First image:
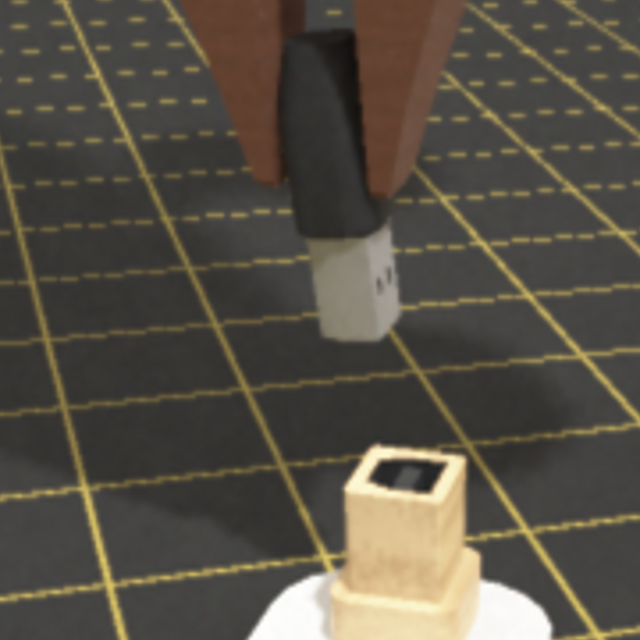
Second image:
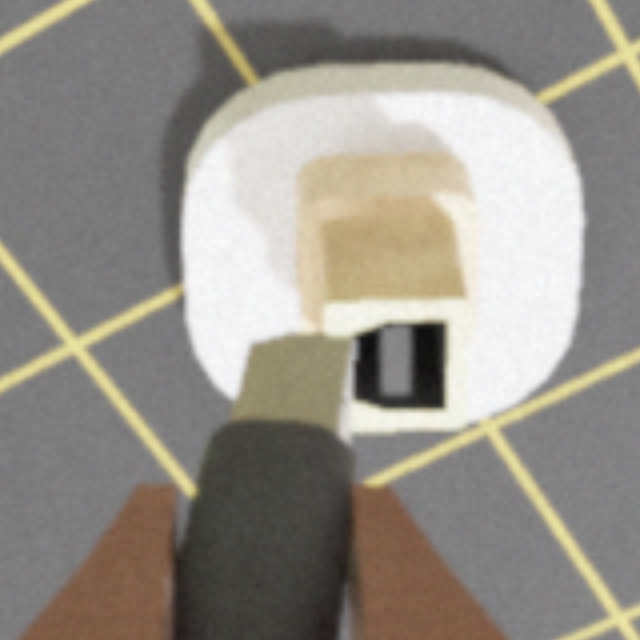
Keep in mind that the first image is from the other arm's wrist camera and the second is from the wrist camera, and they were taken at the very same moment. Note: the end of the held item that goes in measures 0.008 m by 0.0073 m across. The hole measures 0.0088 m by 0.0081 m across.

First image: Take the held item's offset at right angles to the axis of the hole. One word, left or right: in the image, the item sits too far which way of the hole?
left
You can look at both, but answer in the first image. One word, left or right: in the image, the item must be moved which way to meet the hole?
right
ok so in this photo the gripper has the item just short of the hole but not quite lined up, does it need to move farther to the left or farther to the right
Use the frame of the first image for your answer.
farther to the right
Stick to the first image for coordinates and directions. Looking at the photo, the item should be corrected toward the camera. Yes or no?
Yes
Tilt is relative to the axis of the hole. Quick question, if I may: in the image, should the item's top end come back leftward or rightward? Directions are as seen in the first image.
It should come back 7° rightward.
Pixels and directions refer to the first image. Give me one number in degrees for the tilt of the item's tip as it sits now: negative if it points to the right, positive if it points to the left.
-7°
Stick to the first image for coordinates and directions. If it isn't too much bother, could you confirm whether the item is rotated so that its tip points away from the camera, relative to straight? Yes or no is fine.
No
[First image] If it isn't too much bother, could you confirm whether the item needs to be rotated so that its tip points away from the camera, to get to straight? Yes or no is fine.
Yes
